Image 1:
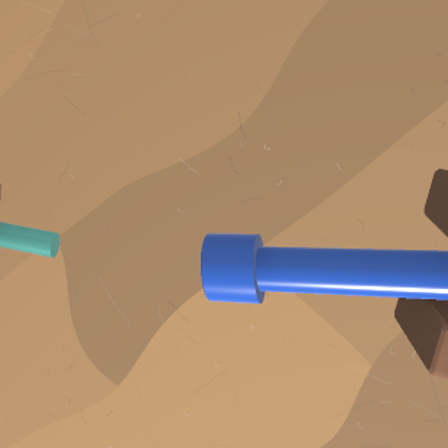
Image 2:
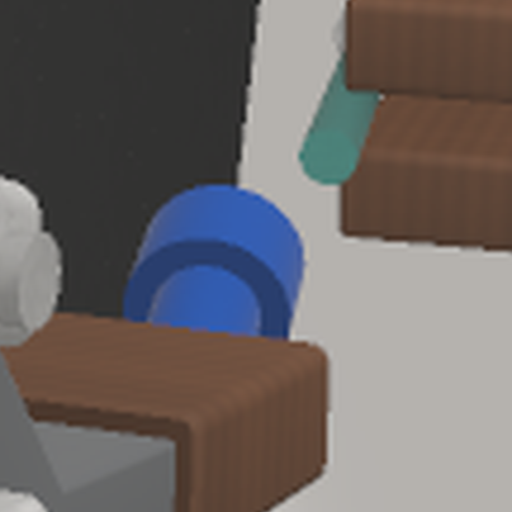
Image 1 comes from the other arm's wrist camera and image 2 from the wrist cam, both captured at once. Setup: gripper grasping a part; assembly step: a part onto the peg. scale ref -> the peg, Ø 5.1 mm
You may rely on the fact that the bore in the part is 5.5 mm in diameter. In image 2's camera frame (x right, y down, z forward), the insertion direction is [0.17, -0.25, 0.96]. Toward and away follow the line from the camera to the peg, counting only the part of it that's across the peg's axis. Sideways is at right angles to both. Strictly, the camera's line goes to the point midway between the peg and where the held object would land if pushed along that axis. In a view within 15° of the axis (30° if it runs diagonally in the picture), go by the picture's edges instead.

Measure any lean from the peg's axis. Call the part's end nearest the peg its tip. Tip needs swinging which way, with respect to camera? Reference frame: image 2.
Away from the camera.

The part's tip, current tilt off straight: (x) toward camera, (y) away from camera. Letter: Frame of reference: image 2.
x

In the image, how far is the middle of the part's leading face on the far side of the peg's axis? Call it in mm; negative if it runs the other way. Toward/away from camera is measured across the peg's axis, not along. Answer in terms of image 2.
1.9

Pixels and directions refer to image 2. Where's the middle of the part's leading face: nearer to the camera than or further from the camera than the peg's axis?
Further

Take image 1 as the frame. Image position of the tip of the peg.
[55, 245]

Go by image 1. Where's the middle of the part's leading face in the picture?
[208, 266]

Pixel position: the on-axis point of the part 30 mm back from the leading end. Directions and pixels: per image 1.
[385, 273]

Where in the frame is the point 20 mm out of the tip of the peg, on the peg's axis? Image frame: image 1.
[153, 264]

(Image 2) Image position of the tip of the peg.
[328, 157]

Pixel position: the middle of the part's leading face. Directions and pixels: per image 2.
[224, 256]

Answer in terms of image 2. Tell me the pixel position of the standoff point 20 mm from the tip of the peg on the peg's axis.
[302, 224]

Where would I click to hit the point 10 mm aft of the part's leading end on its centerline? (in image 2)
[205, 318]

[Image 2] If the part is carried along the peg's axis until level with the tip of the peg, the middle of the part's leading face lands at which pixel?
[271, 155]

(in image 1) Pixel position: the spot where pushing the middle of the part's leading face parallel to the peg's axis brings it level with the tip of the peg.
[64, 238]

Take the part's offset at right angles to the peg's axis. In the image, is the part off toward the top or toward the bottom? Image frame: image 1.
Top

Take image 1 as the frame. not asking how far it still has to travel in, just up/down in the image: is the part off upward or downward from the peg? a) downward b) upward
b

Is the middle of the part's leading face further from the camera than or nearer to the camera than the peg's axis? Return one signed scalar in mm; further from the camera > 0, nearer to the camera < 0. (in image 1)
4.7

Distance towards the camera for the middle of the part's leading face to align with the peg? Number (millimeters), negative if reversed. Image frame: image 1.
4.7

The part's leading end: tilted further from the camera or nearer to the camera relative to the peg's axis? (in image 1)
Further

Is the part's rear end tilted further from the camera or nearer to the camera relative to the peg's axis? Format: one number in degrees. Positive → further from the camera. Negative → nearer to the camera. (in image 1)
-3
